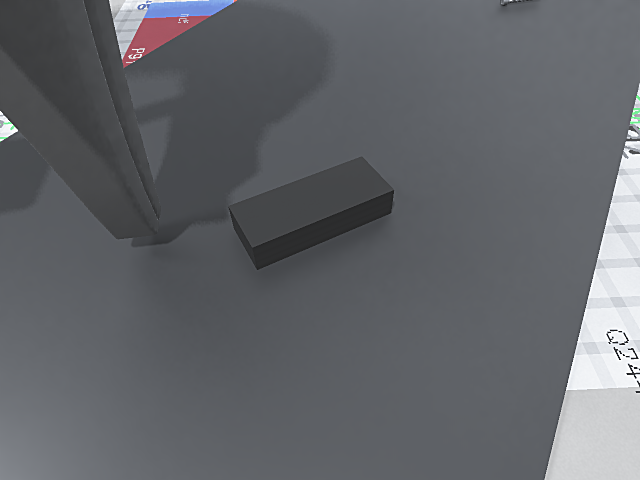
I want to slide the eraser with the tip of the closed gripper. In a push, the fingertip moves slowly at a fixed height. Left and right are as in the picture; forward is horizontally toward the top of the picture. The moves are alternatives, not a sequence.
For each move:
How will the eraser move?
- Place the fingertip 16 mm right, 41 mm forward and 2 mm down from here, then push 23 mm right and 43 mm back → It slides, and turns counterclockwise by about 25° (seen from above).
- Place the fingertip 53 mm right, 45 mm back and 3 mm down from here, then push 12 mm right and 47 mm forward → It slides, and turns clockwise by about 20° (seen from above).
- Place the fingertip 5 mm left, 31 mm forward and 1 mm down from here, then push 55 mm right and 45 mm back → It slides, and turns counterclockwise by about 35° (seen from above).
